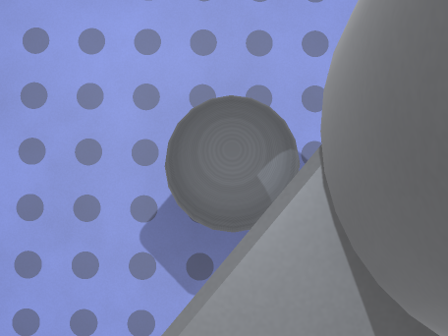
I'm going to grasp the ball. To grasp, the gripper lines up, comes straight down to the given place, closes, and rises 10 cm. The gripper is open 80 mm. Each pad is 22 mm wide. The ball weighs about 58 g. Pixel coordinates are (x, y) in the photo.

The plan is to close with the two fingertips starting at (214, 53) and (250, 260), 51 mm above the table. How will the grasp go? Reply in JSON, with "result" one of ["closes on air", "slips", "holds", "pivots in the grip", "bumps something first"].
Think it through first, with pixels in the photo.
Way in: clear.
The fingers overlap it by 6 mm from their tips.
They meet a corner or a slope.
That's too steep for friction to hold.
Answer: {"result": "slips"}
